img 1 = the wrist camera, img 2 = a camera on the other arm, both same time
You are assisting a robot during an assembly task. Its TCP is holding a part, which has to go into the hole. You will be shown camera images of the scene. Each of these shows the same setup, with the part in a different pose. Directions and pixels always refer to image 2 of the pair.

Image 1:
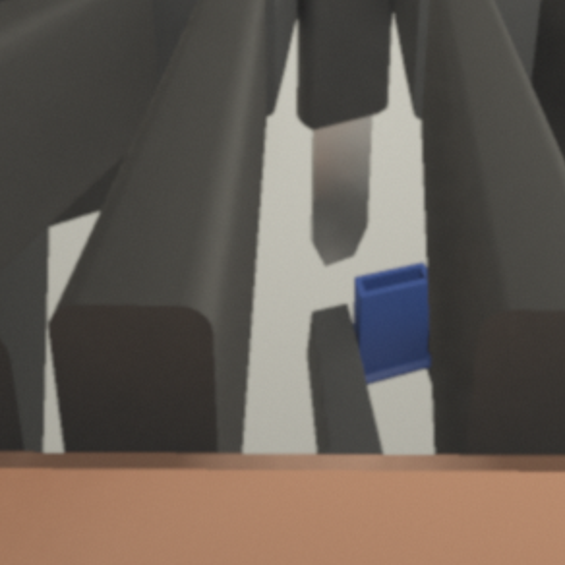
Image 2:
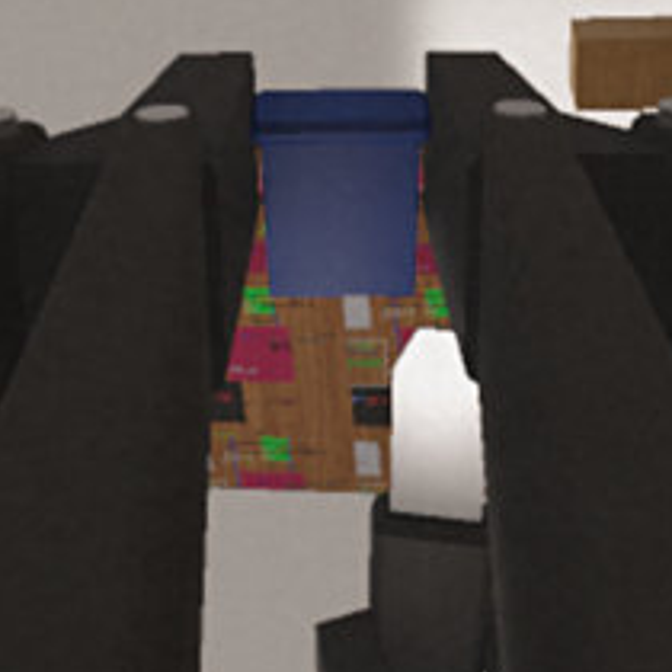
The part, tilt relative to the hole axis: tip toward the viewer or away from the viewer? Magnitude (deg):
0 deg
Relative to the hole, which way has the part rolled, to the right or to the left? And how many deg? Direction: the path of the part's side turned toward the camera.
left, 10 deg
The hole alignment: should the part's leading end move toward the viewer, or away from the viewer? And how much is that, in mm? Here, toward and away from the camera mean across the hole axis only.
toward, 1.0 mm
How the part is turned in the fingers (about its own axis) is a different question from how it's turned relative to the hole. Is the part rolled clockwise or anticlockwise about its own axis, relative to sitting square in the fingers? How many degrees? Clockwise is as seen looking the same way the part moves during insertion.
anticlockwise, 25 deg
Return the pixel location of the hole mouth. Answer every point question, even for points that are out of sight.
[342, 279]

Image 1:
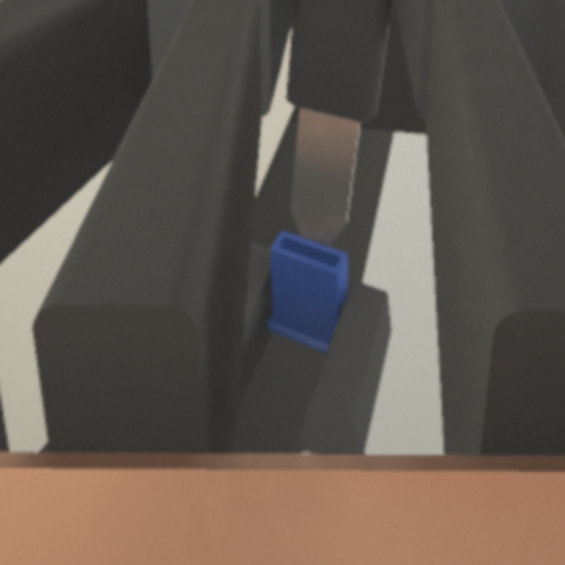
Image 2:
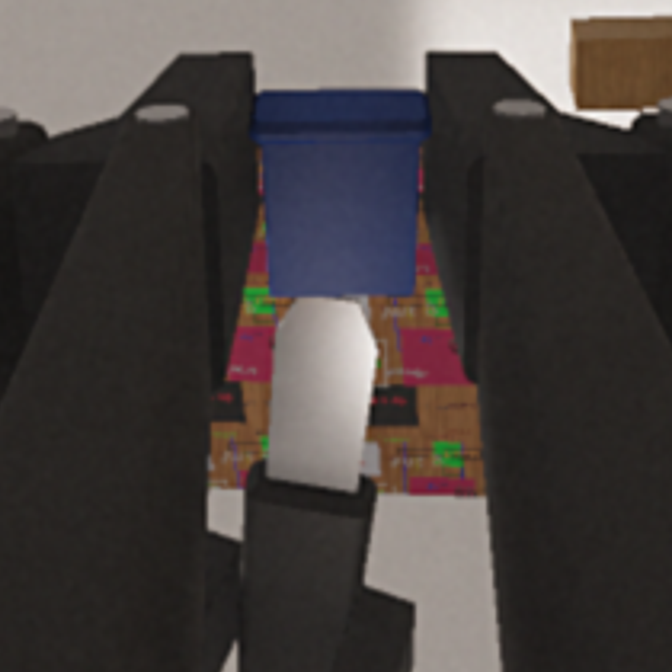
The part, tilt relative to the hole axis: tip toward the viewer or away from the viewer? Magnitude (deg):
toward, 1 deg
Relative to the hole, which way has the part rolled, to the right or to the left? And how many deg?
left, 9 deg
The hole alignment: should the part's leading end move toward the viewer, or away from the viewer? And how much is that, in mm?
toward, 0.9 mm
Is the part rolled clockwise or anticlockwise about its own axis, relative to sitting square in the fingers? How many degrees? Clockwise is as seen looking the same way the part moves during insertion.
clockwise, 13 deg
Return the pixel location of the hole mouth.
[342, 279]

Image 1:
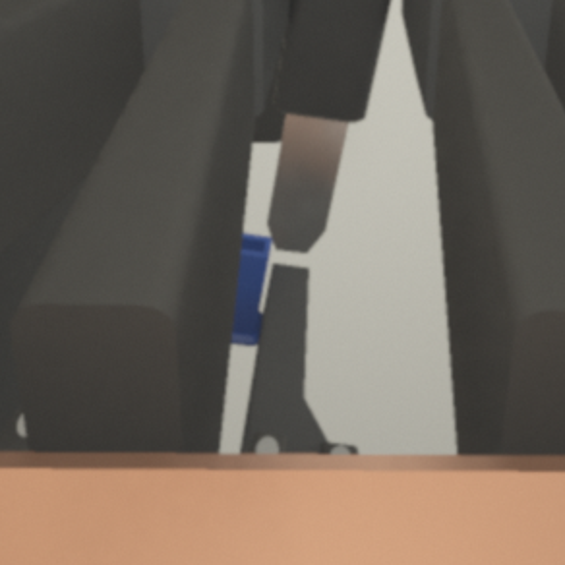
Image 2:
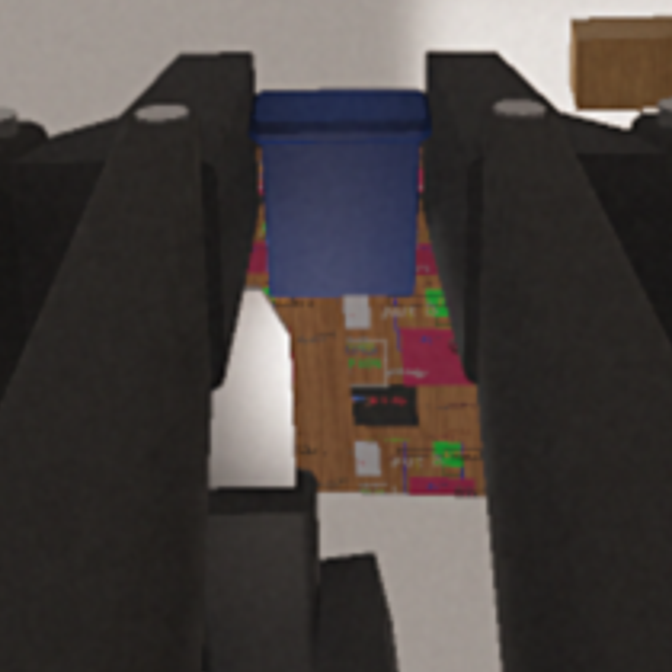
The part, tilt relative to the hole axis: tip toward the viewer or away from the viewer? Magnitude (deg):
0 deg
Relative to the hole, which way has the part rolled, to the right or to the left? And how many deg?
left, 2 deg
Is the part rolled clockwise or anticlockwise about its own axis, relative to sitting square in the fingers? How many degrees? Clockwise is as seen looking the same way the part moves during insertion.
anticlockwise, 2 deg
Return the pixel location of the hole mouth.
[342, 279]
